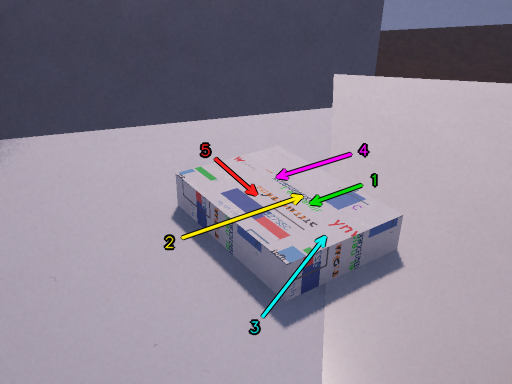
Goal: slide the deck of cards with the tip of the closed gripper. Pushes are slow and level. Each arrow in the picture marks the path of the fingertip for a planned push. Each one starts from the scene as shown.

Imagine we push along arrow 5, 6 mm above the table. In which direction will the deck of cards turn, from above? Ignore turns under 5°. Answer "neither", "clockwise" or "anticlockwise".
neither

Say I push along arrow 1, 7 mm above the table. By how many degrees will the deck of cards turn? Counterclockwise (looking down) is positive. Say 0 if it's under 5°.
0
